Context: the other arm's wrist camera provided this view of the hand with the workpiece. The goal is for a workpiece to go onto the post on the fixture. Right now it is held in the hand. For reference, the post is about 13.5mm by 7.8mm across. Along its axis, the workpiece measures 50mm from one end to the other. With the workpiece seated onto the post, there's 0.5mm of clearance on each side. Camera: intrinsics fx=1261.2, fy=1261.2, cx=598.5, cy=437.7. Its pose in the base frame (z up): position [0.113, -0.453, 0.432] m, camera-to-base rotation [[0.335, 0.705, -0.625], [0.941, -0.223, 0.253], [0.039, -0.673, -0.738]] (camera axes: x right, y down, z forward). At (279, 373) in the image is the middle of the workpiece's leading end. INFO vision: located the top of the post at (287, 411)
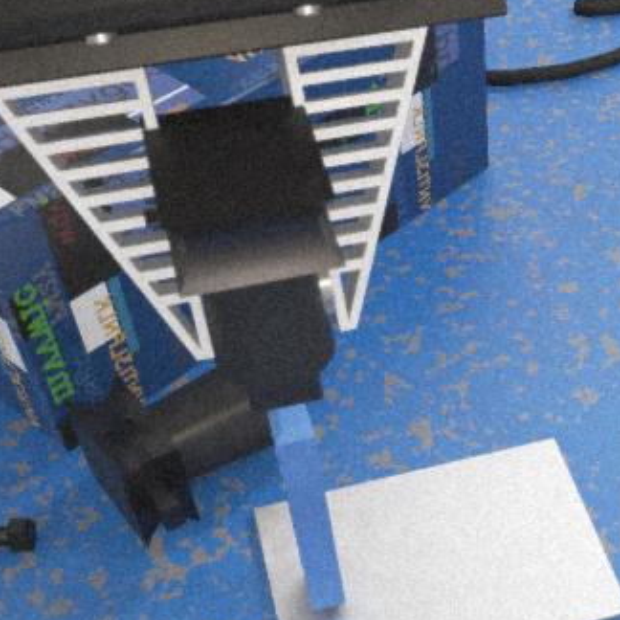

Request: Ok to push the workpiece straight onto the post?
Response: Yes. It's lined up and straight, so guide it straight on.
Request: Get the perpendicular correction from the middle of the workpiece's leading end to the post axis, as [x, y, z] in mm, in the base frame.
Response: [0.0, 0.0, 0.0]
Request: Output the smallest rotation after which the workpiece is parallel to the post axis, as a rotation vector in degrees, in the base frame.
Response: [0, 0, 0]
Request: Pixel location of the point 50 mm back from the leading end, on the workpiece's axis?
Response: (234, 157)
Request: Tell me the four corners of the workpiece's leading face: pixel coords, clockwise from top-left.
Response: (236, 347), (305, 333), (324, 399), (252, 415)
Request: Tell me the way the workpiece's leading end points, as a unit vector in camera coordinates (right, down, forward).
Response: [-0.04, 0.67, 0.74]
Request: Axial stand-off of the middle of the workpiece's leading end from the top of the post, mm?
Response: 10.7 mm
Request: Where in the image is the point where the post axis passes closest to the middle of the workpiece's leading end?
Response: (279, 373)
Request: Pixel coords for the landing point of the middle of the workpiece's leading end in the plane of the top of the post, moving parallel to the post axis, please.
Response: (287, 411)
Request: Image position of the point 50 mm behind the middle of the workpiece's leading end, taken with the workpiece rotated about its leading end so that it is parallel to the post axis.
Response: (234, 157)
